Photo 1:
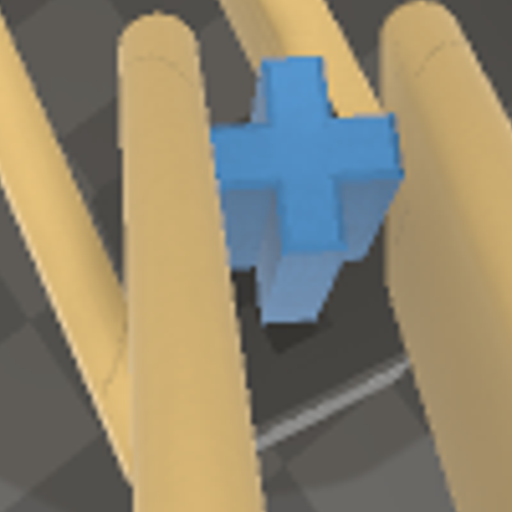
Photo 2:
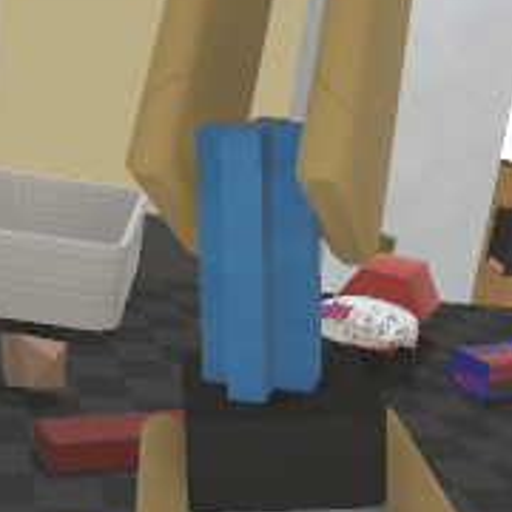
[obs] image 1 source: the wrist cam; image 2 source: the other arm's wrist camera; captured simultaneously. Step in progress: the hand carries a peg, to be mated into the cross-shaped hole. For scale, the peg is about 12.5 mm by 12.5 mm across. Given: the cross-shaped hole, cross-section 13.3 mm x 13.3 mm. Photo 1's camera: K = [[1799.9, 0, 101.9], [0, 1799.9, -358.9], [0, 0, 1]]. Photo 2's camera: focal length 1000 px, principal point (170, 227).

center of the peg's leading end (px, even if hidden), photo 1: (279, 238)
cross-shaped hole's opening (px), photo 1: (264, 259)
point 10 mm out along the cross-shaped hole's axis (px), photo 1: (271, 233)
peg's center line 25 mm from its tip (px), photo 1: (299, 165)
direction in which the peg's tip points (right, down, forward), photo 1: [0.03, 0.49, 0.87]
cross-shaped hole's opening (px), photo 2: (276, 380)
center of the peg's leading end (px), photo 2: (261, 382)
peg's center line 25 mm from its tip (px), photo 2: (258, 162)
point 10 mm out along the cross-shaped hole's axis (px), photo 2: (274, 295)
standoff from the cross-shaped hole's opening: 0.2 mm
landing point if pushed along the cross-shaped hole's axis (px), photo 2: (261, 383)
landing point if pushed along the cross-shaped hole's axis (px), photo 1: (278, 239)
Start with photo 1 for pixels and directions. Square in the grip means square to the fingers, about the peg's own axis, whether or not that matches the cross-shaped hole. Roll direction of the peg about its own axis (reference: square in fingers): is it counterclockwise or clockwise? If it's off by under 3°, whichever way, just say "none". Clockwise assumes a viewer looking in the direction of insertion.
none
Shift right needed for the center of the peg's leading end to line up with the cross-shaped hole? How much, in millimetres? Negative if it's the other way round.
-1.2
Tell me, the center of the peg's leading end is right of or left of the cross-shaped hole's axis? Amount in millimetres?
right, 1.2 mm
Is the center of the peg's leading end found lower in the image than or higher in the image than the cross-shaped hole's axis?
higher
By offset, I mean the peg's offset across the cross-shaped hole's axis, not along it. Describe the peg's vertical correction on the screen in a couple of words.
Move it down
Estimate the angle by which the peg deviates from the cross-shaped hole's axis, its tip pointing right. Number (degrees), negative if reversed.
0
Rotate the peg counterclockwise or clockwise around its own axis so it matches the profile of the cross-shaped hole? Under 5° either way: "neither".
counterclockwise
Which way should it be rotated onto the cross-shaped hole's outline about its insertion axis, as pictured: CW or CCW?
CCW
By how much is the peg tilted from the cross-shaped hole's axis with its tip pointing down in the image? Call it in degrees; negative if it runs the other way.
0
